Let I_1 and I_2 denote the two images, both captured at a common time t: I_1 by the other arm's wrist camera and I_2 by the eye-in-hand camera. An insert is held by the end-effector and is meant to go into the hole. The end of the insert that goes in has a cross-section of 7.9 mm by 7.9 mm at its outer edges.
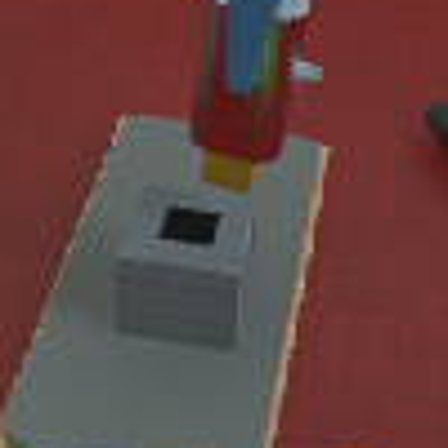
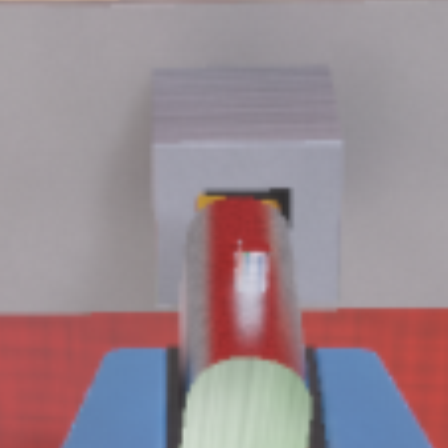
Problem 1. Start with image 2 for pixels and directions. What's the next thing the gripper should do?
Swing the insert's rear end 4.4 deg further from the camera, pivoting on its tip. Turn it 6.2 deg anticlockwise, as seen from its rear end. Shift the insert 1.5 mm to the right and 6.0 mm further from the camera. Then push it straight in.
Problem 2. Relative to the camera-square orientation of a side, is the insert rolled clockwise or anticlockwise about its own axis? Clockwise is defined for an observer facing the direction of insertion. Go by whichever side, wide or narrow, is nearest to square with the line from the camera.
Clockwise
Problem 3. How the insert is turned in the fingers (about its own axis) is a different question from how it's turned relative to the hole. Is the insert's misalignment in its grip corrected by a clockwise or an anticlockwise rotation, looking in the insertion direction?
Anticlockwise
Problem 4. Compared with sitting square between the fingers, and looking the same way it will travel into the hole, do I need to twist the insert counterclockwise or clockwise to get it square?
counterclockwise
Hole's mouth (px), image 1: (189, 226)
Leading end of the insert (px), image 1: (230, 175)
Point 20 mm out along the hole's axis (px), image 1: (195, 127)
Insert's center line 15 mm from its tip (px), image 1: (242, 100)
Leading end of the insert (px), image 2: (233, 232)
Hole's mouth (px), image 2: (247, 226)
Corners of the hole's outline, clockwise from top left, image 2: (204, 190), (290, 188), (290, 262), (205, 263)
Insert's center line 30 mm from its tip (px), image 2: (243, 411)
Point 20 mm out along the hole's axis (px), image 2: (256, 343)
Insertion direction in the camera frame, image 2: [-0.01, -0.38, 0.93]
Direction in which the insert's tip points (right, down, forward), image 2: [0.00, -0.31, 0.95]
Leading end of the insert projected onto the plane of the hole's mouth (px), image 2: (230, 178)
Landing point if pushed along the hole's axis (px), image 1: (226, 224)
